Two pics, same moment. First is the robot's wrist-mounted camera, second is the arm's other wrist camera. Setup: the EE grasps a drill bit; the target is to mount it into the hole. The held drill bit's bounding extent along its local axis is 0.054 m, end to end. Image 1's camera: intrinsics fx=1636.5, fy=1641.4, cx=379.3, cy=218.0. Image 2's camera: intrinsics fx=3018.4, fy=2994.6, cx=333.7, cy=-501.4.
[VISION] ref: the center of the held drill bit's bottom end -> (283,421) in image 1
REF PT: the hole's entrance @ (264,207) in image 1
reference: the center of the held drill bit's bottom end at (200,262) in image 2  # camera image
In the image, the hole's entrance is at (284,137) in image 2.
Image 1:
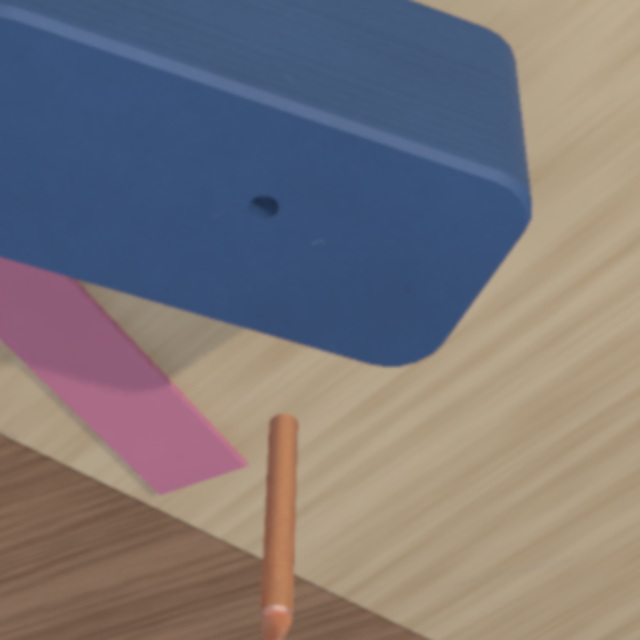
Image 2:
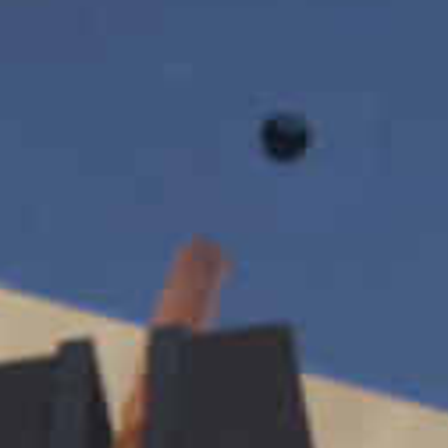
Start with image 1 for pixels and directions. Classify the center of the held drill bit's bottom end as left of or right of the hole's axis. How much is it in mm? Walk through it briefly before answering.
Leading end at (283,421), hole at (264,207)
Gap along the axis ≈ 34.0 mm
Pushed straight in, it lands at (292,198)
Its miss has a component of 27.6 px right
Scale that way ≈ 8.32 px/mm
Offset = 27.6 / 8.32 = 3.3 mm
So: right, 3.3 mm
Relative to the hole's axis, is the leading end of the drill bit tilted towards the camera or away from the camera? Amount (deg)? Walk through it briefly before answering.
If it were straight, the drill bit would be seen about 51° from end-on
It's seen about 49° from end-on
Its rear end leans 51 - 49 = 2° towards the camera, so its leading end points away from the camera
So: away, 2 degrees
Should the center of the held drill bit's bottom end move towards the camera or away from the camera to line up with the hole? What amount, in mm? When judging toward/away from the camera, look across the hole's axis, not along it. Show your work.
Leading end at (283,421), hole at (264,207)
Gap along the axis ≈ 34.0 mm
Pushed straight in, it lands at (292,198)
Its miss has a component of 10.1 px towards the camera
Scale that way ≈ 6.02 px/mm
Offset = 10.1 / 6.02 = 1.7 mm
So: away, 1.7 mm
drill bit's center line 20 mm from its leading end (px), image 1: (277,579)
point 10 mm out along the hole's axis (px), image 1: (260,266)
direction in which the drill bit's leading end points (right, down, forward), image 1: [-0.02, -0.66, 0.75]
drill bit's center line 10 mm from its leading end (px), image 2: (186,307)
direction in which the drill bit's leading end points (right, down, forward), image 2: [0.03, 0.00, 1.00]
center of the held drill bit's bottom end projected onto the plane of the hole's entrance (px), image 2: (240,165)
